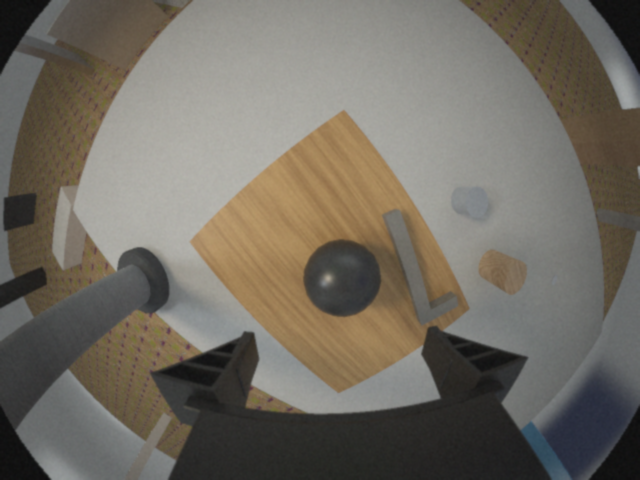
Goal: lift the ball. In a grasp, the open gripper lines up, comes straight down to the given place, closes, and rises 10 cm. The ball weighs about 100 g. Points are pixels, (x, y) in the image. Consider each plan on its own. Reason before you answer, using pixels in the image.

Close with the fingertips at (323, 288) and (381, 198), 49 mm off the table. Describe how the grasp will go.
Way in: a finger hits the ball at (332, 303).
Answer: A finger hits the ball on the way in.

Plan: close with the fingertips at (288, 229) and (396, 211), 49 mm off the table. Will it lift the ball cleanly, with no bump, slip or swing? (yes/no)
Way in: clear.
Between the pads: nothing. They close 14 mm to the side of it.
Answer: no
